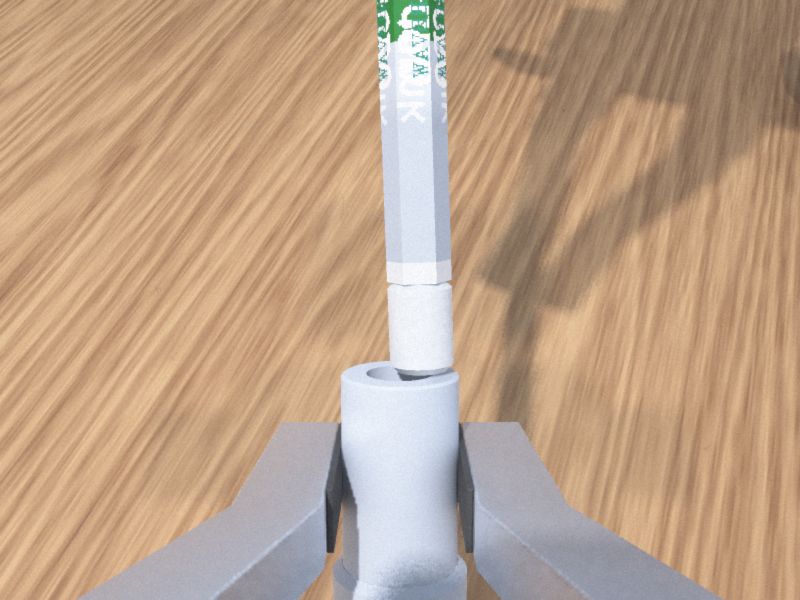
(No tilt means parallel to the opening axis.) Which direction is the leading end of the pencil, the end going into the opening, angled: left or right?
right
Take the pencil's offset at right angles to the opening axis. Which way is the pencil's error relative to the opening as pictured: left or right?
Right
